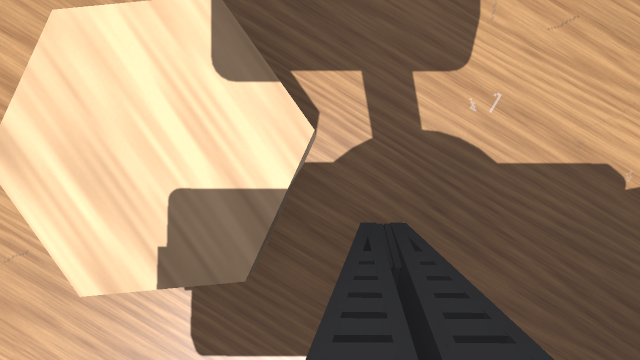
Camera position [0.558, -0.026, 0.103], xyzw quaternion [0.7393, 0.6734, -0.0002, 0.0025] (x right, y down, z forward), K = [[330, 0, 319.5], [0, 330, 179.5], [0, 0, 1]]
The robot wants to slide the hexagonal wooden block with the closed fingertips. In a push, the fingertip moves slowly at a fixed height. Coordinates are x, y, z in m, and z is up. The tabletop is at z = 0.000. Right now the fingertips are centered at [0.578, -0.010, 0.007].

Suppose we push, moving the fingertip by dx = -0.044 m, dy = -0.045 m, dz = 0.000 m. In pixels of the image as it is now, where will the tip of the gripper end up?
[212, 105]

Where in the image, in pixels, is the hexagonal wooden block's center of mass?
[163, 148]

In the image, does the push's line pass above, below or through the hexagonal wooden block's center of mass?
Above it

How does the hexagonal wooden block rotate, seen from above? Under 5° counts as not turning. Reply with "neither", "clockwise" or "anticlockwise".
anticlockwise
